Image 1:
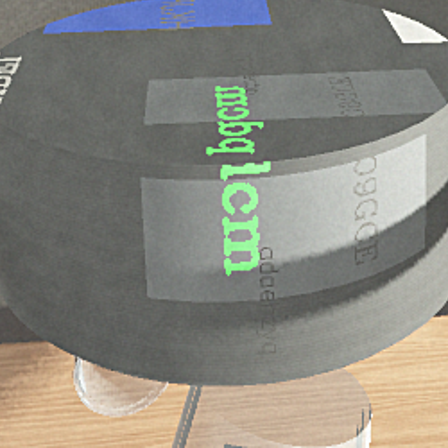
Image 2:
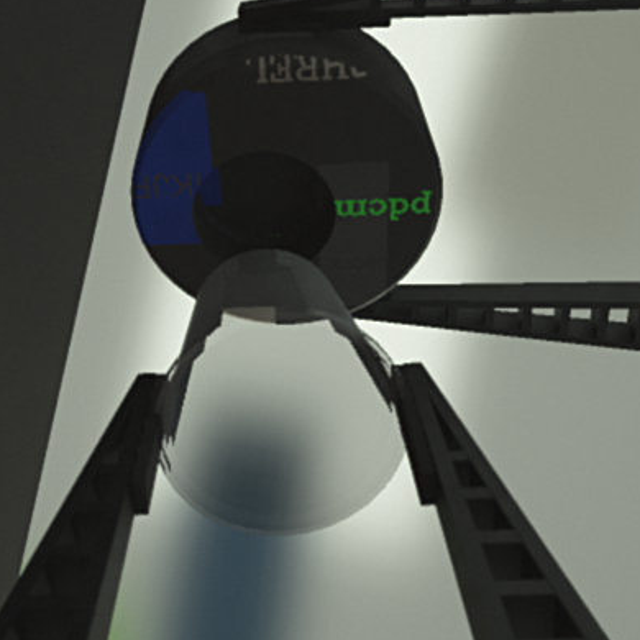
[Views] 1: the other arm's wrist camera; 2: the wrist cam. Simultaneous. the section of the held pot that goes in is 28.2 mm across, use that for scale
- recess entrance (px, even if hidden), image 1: [239, 225]
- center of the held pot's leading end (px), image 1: [282, 388]
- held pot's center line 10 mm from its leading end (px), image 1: [271, 446]
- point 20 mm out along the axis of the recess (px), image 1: [244, 342]
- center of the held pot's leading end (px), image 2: [265, 316]
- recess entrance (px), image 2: [263, 215]
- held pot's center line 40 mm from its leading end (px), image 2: [282, 428]
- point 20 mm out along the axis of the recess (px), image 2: [263, 267]
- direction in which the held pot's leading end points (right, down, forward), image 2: [-0.04, -0.34, 0.94]
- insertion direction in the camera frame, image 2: [0.02, -0.53, 0.85]
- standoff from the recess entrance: 28 mm
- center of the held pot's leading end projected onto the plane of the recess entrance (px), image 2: [266, 237]
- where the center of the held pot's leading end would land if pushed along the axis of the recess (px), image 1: [277, 225]
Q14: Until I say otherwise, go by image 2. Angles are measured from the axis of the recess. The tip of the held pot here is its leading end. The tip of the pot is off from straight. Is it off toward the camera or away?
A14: away
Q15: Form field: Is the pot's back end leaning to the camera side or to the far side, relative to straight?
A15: The back end leans 12° to the camera side.
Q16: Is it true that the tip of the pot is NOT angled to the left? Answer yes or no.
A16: no
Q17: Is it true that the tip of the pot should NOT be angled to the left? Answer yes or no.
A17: yes
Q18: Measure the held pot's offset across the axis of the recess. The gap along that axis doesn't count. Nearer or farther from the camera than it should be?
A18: farther
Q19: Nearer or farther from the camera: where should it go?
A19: nearer
